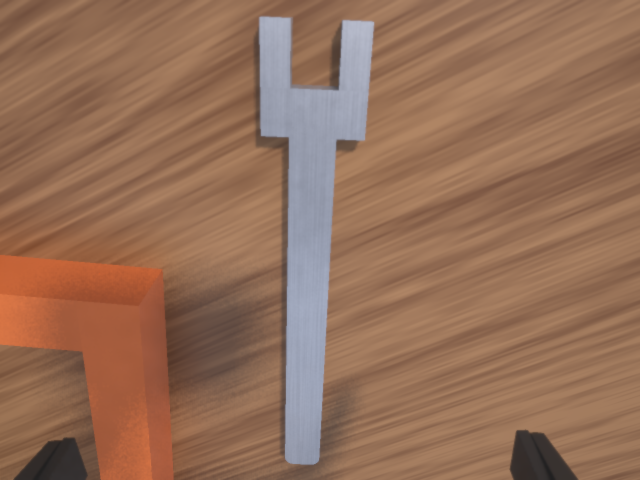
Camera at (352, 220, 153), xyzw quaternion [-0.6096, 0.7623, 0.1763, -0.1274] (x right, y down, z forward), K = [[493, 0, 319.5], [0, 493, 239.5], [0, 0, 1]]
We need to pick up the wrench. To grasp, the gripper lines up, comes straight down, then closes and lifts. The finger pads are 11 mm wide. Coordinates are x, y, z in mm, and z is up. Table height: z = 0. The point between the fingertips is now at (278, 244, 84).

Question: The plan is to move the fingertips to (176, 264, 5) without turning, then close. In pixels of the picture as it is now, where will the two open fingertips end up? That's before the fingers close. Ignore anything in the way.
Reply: (221, 479) and (417, 476)

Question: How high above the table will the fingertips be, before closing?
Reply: 5 mm

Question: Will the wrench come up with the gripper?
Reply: No

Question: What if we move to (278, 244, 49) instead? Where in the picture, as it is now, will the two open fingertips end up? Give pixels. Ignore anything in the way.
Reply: (142, 347) and (467, 340)

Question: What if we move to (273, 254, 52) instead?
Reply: (108, 375) and (431, 368)

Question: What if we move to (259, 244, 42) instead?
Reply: (175, 381) and (467, 375)

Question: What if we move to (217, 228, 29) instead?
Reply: (270, 442) and (515, 438)

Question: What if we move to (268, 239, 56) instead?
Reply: (164, 389) and (495, 382)

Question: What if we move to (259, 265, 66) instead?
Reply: (66, 463) and (403, 458)
